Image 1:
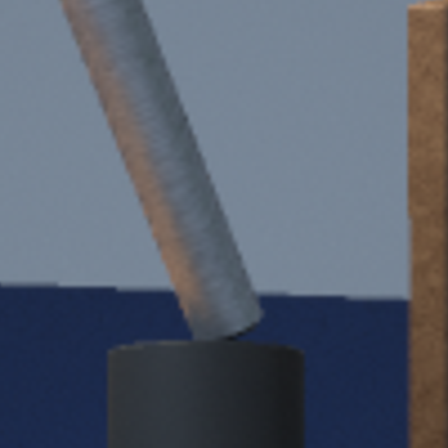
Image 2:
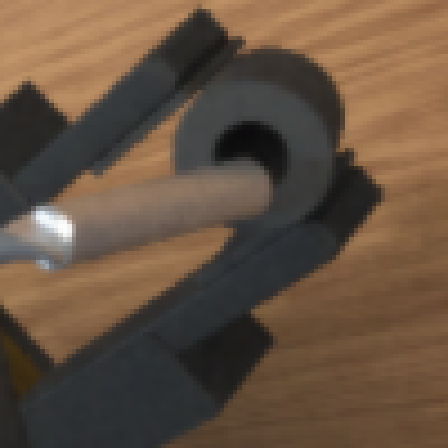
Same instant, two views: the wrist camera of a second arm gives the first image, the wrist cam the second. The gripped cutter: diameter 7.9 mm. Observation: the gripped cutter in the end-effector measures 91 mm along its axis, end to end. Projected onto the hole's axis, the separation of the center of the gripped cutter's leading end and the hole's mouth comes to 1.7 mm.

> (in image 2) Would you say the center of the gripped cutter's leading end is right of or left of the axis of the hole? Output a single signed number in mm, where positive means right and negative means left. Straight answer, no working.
0
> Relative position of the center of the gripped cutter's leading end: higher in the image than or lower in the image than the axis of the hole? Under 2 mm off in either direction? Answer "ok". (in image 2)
lower
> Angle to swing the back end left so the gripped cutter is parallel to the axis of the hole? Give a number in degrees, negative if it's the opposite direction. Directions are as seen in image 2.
-29.9
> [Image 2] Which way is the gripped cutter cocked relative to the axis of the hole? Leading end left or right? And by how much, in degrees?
right, 29.9 degrees
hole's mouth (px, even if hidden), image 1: [206, 351]
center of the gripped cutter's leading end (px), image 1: [231, 333]
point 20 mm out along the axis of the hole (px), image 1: [206, 173]
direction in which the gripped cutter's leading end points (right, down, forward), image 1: [0.36, 0.91, 0.21]
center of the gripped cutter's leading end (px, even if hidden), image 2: [250, 186]
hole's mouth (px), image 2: [251, 157]
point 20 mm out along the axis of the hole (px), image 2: [234, 191]
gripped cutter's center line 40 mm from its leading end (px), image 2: [48, 238]
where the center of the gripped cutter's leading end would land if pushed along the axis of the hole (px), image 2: [251, 183]
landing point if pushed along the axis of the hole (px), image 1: [231, 348]
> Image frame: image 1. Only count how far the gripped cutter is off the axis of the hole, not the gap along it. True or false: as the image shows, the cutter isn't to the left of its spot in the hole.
True
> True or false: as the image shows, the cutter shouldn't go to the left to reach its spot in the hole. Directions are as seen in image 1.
False
